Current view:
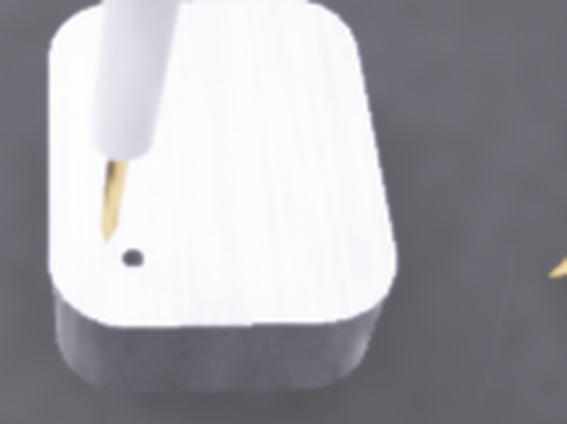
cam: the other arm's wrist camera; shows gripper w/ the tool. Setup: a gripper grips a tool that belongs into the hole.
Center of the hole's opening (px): (133, 258)
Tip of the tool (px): (105, 243)
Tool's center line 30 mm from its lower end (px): (134, 51)
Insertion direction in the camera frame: [0.04, 0.53, 0.85]
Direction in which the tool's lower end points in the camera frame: [-0.05, 0.52, 0.85]
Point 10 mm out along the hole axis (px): (134, 203)
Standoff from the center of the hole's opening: 0.2 mm
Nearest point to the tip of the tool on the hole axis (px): (133, 257)
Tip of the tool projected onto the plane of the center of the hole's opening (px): (105, 244)
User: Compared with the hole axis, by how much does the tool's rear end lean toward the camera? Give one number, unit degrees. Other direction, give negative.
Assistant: 0
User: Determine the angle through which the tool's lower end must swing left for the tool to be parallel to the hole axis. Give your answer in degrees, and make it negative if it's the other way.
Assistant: -5
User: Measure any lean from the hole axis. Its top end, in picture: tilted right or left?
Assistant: right
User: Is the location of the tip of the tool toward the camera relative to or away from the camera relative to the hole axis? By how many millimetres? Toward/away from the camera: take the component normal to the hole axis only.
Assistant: Away, 1.8 mm
